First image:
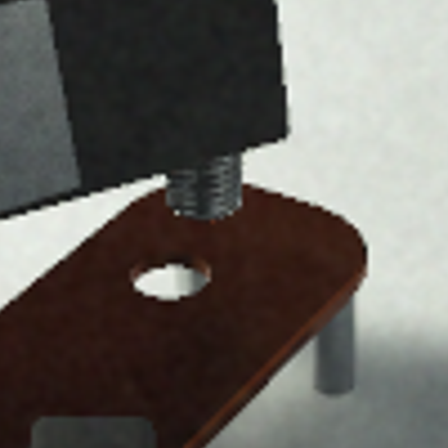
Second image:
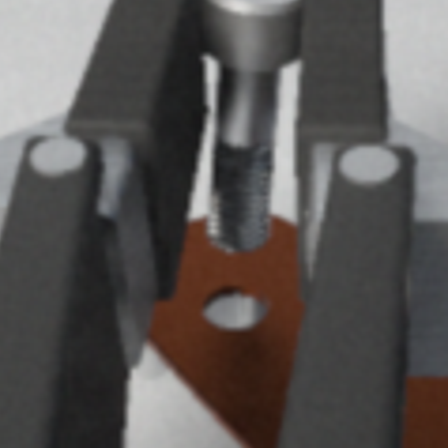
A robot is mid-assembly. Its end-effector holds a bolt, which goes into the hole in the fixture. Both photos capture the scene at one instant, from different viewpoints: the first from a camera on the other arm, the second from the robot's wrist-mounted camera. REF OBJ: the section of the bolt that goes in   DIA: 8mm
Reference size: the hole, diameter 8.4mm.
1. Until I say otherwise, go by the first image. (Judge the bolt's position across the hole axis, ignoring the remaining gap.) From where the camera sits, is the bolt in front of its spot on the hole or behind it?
behind
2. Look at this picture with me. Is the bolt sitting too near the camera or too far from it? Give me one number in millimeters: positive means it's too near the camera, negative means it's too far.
-0.8 mm
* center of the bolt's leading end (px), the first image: (204, 199)
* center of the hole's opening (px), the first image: (171, 274)
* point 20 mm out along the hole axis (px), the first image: (162, 110)
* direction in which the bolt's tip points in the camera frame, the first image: [0.03, 0.79, 0.61]
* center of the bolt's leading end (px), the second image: (237, 235)
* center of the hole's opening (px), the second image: (235, 305)
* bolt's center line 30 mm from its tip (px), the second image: (252, 29)
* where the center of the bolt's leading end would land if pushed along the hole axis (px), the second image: (241, 286)
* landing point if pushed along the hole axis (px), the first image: (207, 268)
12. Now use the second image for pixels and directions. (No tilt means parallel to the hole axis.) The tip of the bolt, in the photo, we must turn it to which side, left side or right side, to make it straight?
right
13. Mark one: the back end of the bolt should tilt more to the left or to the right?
left
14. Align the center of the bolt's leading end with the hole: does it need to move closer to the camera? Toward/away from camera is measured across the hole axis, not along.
yes
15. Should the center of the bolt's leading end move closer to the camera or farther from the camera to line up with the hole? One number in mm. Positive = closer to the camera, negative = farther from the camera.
+3.8
